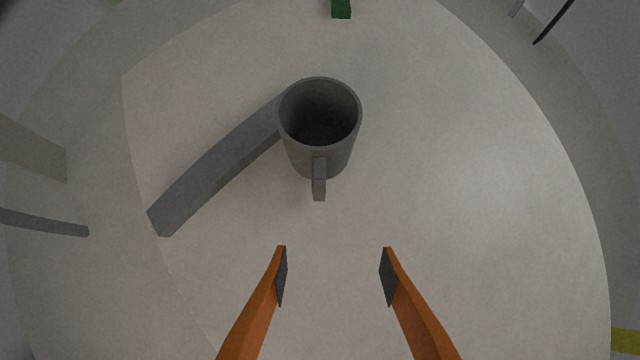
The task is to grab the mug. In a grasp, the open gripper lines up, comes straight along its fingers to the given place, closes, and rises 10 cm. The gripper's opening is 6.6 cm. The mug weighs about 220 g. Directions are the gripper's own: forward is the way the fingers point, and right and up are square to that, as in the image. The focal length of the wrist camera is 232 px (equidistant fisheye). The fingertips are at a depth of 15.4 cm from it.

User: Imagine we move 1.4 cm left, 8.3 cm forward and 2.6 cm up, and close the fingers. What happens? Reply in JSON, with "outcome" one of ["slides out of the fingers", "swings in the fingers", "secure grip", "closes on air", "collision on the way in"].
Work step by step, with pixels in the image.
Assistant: Open fingertips: (283, 181) and (351, 183)
Their height above the table: 4.6 cm
Way in: clear.
The fingers overlap it by 3.6 cm from their tips.
Width at the pads: 1.1 cm
Once gripped, the pads press on it head-on.
Weight: about 220 g
Center of mass: (319, 141)
The pads can hold that.
Answer: {"outcome": "secure grip"}

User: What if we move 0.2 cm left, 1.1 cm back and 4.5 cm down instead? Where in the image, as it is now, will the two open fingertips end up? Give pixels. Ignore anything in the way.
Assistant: (286, 309) and (370, 310)

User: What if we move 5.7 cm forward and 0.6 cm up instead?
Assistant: (295, 212) and (368, 213)

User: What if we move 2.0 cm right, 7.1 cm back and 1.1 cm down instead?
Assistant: (310, 359) and (433, 348)

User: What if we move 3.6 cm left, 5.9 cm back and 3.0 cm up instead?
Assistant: (191, 280) and (335, 295)
